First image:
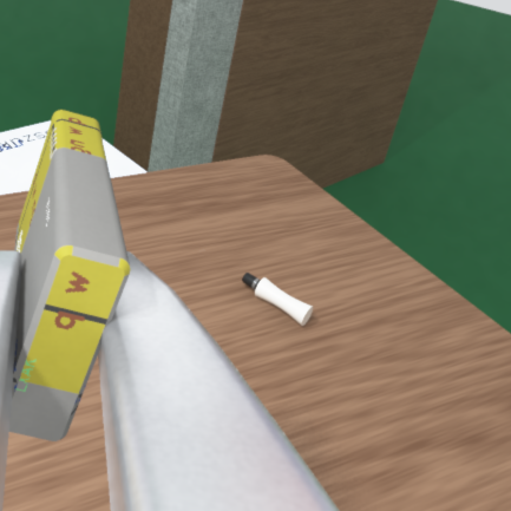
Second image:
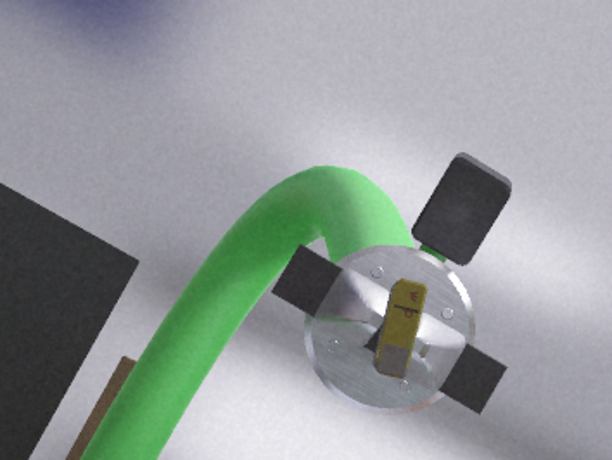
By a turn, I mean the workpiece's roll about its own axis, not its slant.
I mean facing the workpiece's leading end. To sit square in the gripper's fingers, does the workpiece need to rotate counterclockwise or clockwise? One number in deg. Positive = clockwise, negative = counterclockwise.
17
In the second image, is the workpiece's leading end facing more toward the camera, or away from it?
Toward
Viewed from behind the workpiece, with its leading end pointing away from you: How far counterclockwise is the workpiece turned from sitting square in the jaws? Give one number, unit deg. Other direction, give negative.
-17
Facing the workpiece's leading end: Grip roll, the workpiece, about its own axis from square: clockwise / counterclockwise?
Counterclockwise
